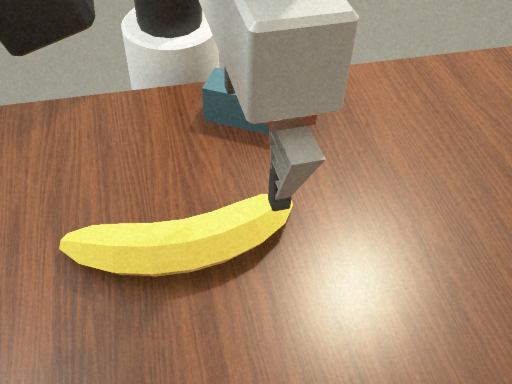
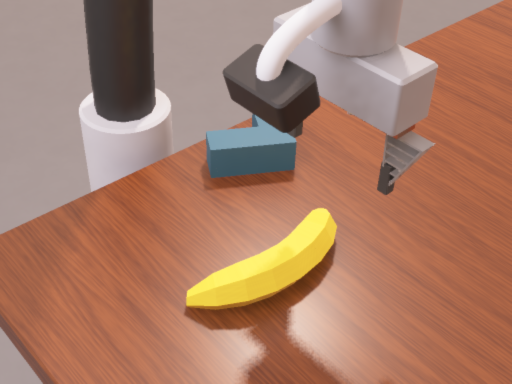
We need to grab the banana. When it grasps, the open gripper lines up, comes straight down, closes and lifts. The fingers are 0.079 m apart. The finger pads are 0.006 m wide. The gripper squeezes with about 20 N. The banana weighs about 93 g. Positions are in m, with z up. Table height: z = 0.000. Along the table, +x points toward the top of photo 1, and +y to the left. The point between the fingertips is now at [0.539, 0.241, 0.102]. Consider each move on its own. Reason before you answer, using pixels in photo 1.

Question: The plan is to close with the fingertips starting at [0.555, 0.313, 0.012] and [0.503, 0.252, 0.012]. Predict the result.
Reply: Open fingertips: [139, 227] and [230, 297]
Their height above the table: 0.012 m
Way in: clear.
The fingers overlap it by 0.019 m from their tips.
Width at the pads: 0.045 m
Once gripped, the pads press on it about 15° from head-on.
Weight: about 93 g
Center of mass: [185, 238], 0.012 m horizontally from the middle of where it's gripped
The pads can hold that.
Answer: It's held firmly, and lifts cleanly.

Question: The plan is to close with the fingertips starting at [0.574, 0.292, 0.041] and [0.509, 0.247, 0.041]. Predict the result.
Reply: Open fingertips: [171, 174] and [240, 260]
Their height above the table: 0.041 m
Way in: clear.
Between the pads: nothing. They close 0.010 m short of it.
Answer: The fingers miss it, and close on air.

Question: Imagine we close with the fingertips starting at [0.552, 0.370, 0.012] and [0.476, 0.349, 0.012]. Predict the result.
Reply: Open fingertips: [48, 228] and [51, 337]
Their height above the table: 0.012 m
Way in: clear.
Between the pads: nothing. They close 0.005 m to the side of it.
Answer: The fingers miss it, and close on air.
